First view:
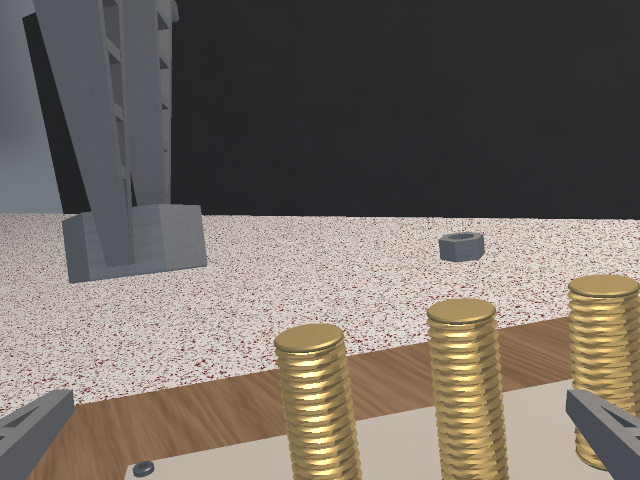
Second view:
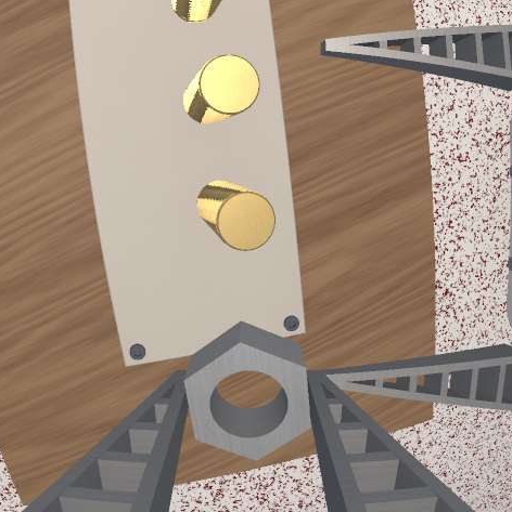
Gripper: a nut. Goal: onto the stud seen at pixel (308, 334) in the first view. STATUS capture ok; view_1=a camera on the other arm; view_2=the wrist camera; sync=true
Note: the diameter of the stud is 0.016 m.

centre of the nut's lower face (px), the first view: [139, 275]
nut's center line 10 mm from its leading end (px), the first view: [133, 229]
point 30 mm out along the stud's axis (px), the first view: [289, 199]
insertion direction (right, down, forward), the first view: [0.13, 0.97, 0.20]
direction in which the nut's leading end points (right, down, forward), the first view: [0.13, 0.99, -0.02]
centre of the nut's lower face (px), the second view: [248, 378]
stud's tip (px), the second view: [246, 221]
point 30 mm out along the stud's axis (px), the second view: [278, 243]
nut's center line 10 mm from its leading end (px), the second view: [248, 397]
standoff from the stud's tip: 1.75 cm
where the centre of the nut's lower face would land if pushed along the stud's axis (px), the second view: [234, 350]
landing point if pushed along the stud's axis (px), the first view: [153, 350]
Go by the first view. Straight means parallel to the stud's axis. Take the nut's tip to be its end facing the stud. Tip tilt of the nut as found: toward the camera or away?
As found, the tip is tilted 12° toward the camera.
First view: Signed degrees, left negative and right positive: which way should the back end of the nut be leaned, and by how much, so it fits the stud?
-2°
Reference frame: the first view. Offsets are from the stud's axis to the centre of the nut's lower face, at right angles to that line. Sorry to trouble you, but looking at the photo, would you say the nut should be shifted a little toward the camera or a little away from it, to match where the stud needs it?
toward
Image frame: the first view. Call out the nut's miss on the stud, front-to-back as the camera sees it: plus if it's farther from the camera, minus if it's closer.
+8.9 mm
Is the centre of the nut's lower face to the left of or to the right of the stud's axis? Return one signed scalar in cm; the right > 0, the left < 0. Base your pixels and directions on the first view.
-3.38
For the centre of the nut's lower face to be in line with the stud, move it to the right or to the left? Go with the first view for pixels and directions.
right
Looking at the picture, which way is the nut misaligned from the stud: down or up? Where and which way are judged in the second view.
Down
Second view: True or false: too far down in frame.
True
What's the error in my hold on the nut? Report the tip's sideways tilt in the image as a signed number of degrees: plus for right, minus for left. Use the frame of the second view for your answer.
12°
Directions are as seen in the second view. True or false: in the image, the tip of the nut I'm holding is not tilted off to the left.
True
